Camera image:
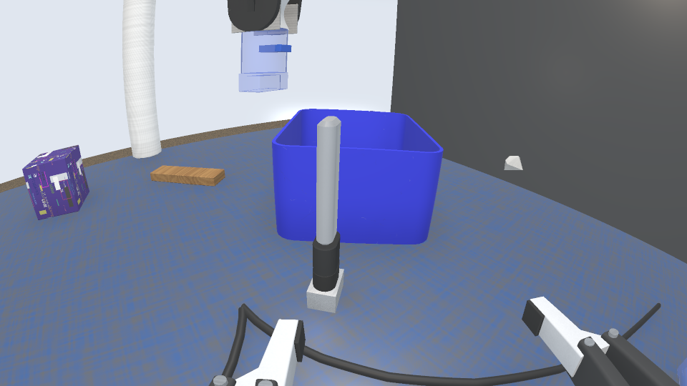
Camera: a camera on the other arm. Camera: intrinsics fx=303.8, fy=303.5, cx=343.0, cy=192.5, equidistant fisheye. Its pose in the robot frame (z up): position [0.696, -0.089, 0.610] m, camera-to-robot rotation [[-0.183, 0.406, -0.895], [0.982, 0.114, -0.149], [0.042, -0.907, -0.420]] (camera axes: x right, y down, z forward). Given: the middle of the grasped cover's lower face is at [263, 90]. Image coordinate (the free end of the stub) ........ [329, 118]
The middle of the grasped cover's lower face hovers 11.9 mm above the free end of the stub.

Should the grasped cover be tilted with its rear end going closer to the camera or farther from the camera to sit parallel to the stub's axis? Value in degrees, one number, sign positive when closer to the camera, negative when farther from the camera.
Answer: 0.6
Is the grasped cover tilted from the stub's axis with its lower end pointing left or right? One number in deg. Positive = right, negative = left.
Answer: -0.9
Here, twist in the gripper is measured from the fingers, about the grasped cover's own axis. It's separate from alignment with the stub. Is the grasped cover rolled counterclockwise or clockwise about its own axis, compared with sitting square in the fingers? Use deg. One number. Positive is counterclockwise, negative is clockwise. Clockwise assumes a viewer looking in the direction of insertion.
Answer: -15.4
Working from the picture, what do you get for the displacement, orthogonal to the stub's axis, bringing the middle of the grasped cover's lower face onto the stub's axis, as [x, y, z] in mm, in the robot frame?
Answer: [-0.2, 31.1, 0.0]
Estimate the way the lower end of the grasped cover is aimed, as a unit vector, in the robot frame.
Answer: [0.02, -0.01, -1.00]
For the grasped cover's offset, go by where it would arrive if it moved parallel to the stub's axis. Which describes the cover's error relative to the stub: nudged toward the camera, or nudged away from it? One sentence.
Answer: It's nudged away from the camera.
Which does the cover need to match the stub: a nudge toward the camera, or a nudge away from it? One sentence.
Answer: It needs a nudge toward the camera.
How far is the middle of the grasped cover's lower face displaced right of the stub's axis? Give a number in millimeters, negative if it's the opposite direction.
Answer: -29
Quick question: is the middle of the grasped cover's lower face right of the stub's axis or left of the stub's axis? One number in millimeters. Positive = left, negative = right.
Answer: 29
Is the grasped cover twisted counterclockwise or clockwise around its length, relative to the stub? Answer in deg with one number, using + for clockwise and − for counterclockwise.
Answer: 15.4
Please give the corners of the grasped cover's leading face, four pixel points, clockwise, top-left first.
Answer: [237, 91], [267, 87], [288, 89], [259, 92]
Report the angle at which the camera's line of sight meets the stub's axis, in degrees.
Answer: 79.1
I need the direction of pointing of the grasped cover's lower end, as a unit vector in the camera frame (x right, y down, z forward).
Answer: [-0.06, 0.91, 0.41]
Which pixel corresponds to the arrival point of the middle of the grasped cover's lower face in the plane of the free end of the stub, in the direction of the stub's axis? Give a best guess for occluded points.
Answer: [264, 115]
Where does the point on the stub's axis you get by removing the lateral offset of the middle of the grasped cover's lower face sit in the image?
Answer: [330, 91]
